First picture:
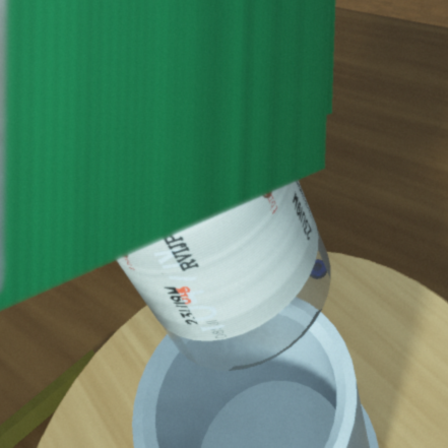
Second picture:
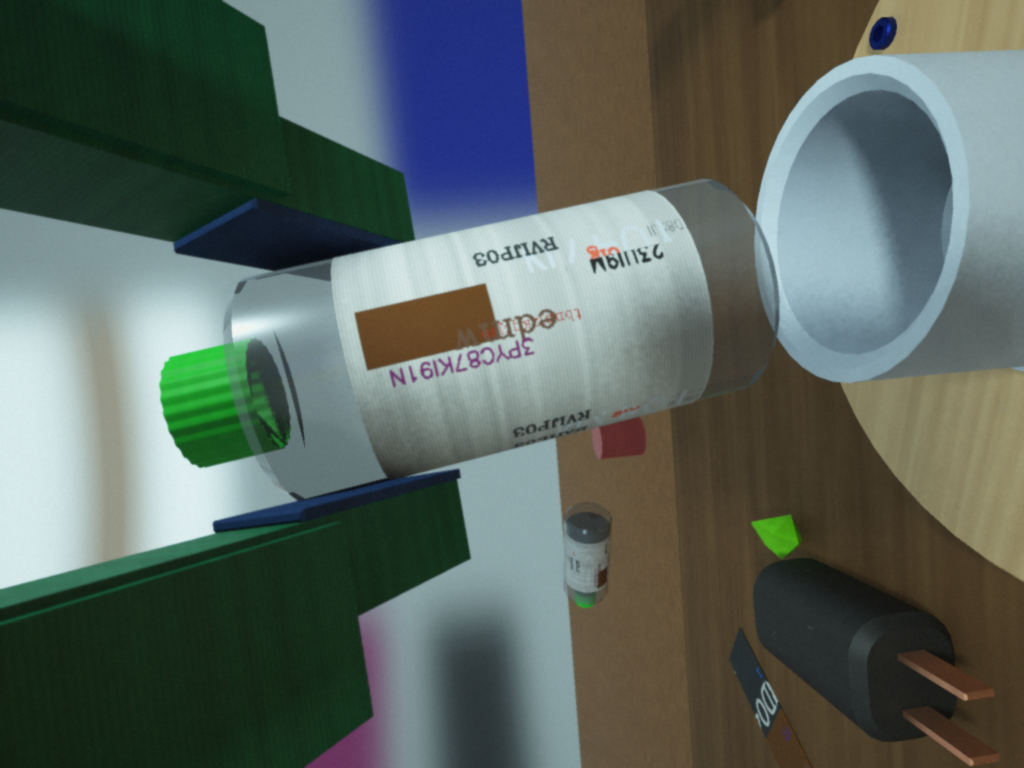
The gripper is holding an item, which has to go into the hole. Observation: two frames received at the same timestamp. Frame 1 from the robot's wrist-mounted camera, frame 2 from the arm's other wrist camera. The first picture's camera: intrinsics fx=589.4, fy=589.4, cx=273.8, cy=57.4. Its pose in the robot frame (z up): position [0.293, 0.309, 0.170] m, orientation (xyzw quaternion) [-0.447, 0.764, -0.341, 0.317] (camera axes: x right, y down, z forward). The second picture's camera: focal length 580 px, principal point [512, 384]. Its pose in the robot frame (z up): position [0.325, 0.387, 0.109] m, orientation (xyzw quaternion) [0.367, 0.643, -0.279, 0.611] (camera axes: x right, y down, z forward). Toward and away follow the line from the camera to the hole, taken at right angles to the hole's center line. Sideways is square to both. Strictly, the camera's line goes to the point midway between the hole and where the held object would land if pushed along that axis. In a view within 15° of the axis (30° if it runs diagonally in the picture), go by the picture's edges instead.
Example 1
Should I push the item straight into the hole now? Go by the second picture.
Not yet. Swing the item's tail end 8° up in the image, pivoting on its leading end. Shift the item 7.3 mm up in the image and 13.4 mm closer to the camera. Then push it straight in.
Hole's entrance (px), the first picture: [243, 391]
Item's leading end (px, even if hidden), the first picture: [250, 291]
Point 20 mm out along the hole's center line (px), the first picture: [219, 337]
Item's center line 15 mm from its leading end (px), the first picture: [225, 244]
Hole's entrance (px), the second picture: [834, 230]
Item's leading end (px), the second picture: [723, 285]
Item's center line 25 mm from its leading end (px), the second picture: [583, 318]
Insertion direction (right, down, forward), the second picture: [0.99, -0.09, 0.10]
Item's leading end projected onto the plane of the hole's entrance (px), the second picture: [781, 281]
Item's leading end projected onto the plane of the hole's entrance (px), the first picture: [260, 319]
